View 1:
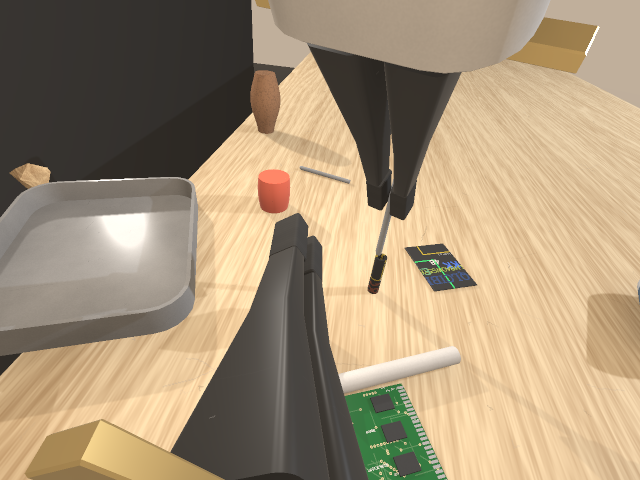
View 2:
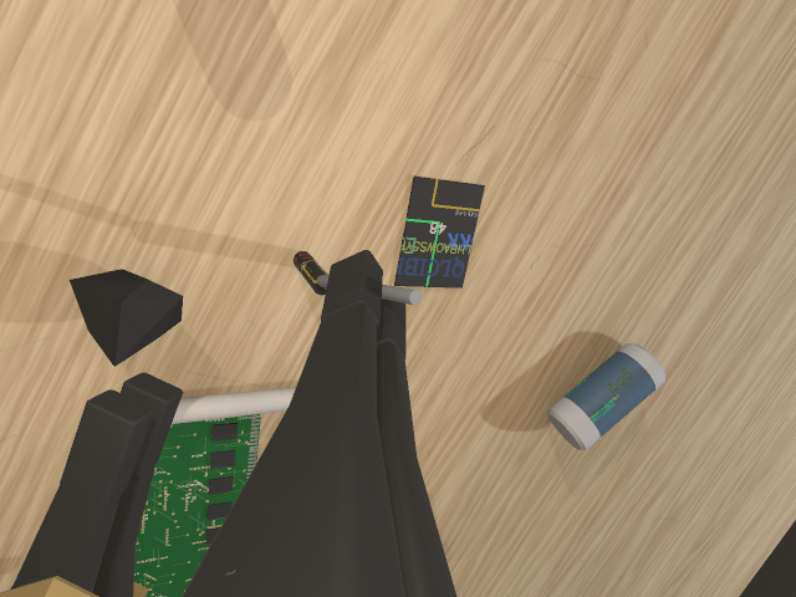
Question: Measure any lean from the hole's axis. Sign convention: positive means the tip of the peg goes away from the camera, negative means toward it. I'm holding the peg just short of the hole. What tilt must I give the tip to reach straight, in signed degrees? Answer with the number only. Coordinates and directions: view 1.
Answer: 17
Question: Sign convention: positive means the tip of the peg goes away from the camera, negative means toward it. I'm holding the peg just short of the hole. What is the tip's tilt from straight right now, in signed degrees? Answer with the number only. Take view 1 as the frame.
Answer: -17
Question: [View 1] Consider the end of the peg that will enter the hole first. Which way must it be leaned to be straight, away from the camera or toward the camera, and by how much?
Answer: Away from the camera, 17°
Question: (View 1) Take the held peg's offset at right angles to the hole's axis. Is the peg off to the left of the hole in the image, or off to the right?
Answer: It's off to the left.
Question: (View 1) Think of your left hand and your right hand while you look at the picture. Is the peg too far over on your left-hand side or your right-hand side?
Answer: It's too far over on the left-hand side.
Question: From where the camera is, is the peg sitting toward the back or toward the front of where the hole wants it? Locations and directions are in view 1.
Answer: back
